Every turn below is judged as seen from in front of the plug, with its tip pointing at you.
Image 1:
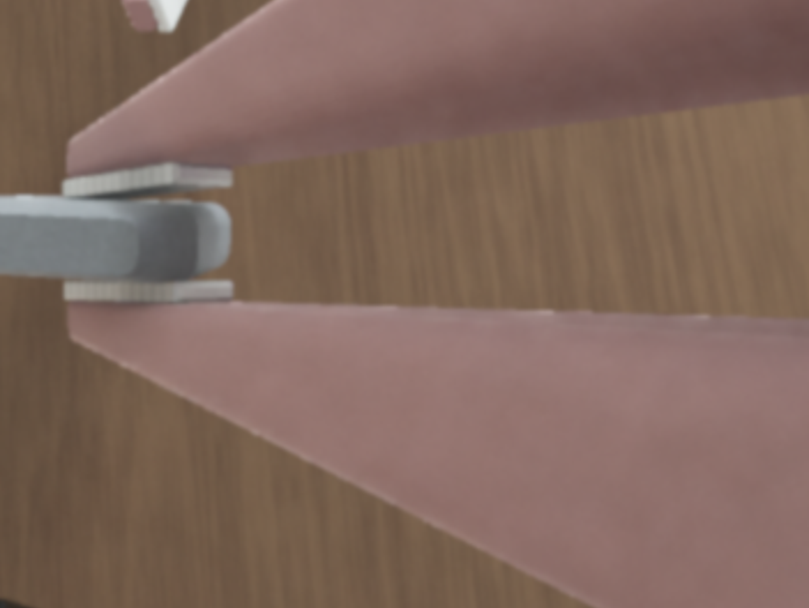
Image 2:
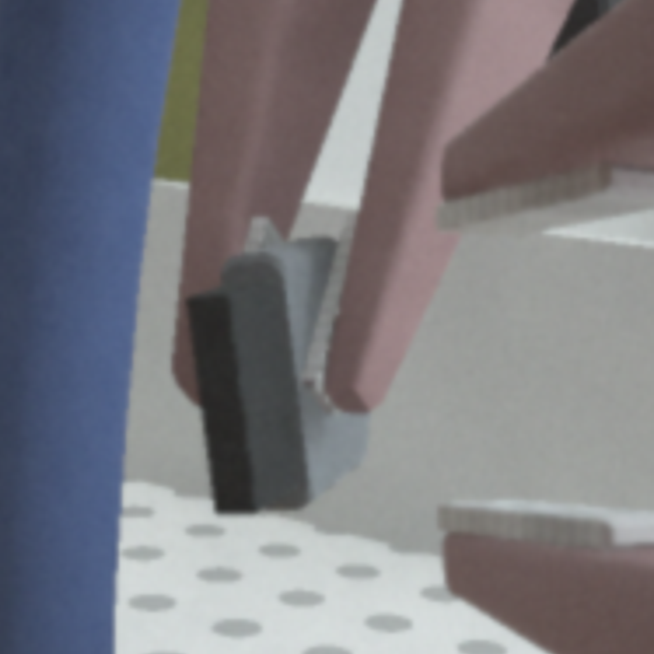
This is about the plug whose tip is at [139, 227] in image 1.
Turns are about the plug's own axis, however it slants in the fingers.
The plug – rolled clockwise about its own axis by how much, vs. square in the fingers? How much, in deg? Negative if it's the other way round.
-4

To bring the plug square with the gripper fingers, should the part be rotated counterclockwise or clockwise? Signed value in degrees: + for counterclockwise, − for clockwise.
-4
